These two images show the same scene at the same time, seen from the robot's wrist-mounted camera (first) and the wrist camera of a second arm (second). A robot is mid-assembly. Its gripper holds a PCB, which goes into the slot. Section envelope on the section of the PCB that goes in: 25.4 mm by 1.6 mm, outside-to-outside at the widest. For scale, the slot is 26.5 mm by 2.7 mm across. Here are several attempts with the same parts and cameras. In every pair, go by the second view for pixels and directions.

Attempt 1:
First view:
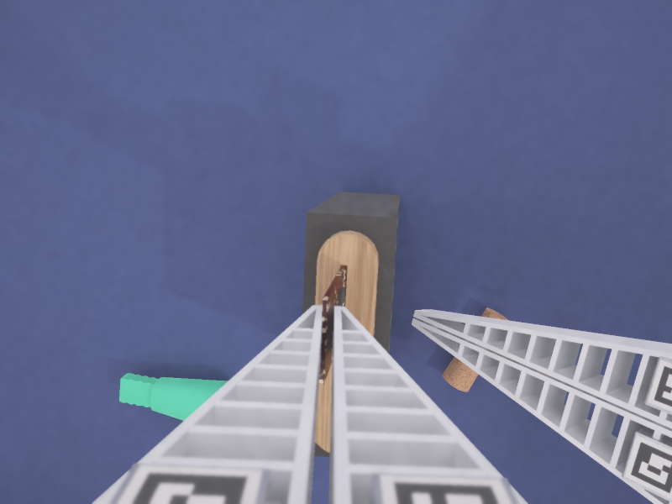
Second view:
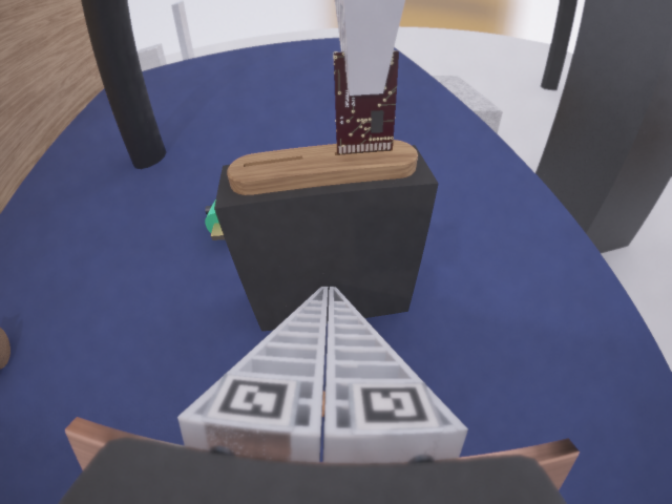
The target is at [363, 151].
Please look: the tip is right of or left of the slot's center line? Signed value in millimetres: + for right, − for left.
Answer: 0.5

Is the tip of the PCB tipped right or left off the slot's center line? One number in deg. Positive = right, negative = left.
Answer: 0.1

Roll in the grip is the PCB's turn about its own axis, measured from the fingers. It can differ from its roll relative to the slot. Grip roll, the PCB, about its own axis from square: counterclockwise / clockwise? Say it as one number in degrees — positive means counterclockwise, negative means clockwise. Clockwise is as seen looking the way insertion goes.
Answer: 0.0

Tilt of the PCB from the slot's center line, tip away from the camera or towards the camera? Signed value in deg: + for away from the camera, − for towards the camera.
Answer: -0.1
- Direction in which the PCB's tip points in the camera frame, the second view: [0.03, 0.67, 0.74]
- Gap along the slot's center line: 0.2 mm

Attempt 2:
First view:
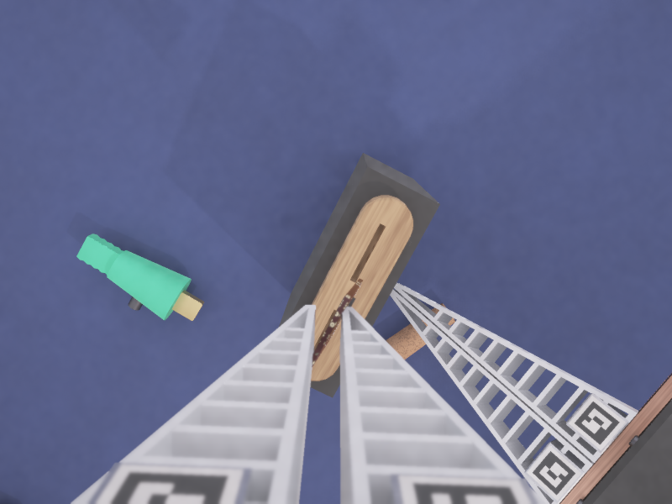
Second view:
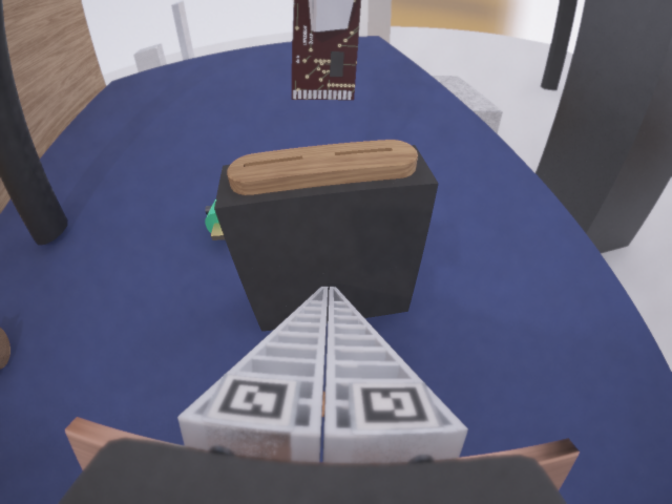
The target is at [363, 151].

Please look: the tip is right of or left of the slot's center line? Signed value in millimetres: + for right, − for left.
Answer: -17.2

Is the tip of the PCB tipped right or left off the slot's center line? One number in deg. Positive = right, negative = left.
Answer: -4.5

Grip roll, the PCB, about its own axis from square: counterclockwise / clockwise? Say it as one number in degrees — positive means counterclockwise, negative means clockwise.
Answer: -26.2

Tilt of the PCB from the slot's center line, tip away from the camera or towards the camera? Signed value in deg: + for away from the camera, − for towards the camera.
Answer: -10.4
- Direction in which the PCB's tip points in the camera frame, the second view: [-0.05, 0.79, 0.61]
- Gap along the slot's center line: 26.4 mm

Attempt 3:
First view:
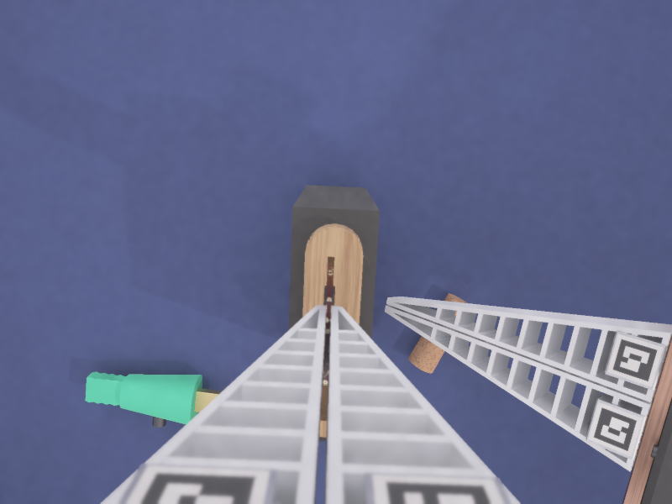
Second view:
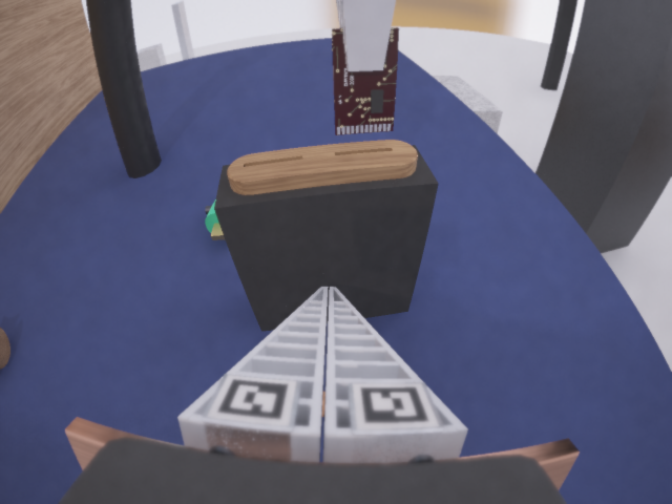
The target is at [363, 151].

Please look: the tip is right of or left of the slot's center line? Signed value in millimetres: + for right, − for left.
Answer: 0.0

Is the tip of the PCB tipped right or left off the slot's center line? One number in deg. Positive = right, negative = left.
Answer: 0.0

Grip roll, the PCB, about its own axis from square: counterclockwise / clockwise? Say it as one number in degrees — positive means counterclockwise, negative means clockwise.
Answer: 0.0

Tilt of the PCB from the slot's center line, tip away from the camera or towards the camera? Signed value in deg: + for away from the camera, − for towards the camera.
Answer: 0.0
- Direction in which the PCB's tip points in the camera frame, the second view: [0.03, 0.67, 0.74]
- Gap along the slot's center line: 9.8 mm
